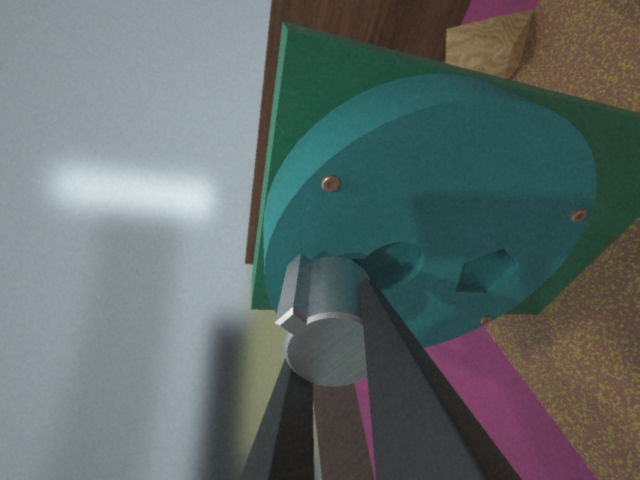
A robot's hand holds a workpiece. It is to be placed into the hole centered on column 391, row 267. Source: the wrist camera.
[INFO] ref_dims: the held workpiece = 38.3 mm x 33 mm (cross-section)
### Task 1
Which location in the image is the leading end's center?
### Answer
(332, 288)

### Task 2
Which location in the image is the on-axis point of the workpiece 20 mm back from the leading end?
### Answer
(333, 319)

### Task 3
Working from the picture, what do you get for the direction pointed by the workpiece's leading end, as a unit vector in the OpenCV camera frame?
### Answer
[0.02, -0.45, 0.89]

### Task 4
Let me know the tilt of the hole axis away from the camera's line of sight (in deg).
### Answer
50

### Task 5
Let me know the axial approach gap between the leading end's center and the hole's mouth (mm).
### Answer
17

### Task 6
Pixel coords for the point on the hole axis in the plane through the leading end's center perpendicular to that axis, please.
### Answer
(403, 293)

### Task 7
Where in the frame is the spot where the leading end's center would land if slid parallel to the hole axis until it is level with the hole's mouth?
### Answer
(325, 261)

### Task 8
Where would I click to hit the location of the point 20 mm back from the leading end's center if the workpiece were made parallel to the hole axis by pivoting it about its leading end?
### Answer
(341, 327)

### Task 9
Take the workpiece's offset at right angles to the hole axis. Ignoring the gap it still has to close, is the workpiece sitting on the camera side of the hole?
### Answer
Yes

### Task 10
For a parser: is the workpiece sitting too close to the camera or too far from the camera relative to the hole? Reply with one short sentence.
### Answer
It is too close to the camera.

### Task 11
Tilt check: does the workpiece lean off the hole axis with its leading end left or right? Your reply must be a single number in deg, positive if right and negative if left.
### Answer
5

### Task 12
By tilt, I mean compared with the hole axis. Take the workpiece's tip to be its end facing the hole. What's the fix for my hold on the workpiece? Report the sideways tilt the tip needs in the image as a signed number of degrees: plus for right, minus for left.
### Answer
-5°

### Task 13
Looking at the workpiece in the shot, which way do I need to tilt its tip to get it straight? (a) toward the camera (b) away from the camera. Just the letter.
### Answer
a

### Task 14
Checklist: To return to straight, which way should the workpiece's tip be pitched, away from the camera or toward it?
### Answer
The tip should be pitched 16° toward the camera.

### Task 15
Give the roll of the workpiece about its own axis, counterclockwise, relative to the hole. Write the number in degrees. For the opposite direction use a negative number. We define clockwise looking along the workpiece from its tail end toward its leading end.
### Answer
-32

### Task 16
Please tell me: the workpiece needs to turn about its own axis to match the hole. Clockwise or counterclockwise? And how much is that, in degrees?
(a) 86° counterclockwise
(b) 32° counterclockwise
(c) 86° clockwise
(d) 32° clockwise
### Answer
b
